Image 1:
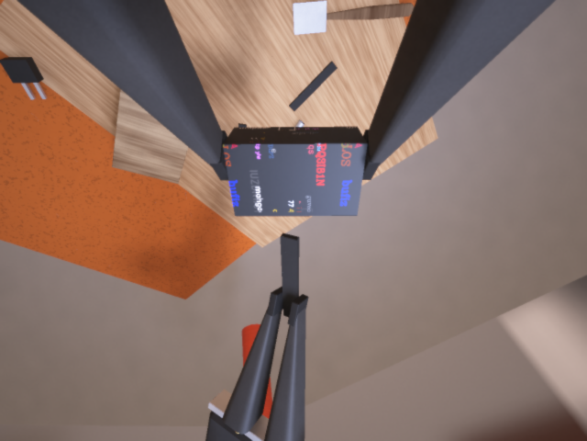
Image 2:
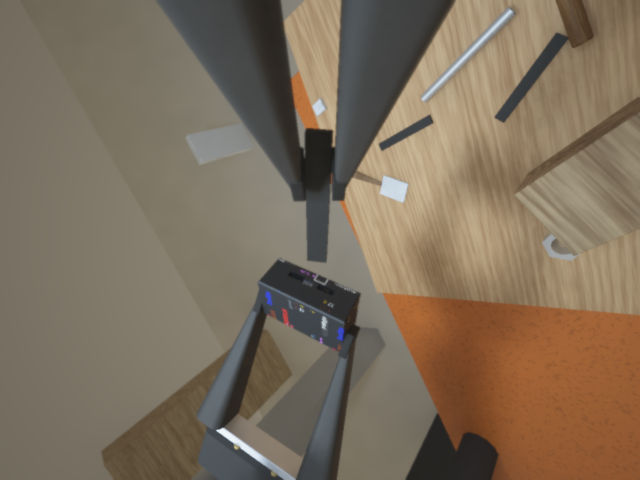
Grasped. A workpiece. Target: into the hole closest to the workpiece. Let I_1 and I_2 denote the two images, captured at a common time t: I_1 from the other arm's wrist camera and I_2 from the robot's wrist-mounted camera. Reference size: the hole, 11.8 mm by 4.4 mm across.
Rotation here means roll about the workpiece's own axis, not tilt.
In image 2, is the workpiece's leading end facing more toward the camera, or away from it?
away
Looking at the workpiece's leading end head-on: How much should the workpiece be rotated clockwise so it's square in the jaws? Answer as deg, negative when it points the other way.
8
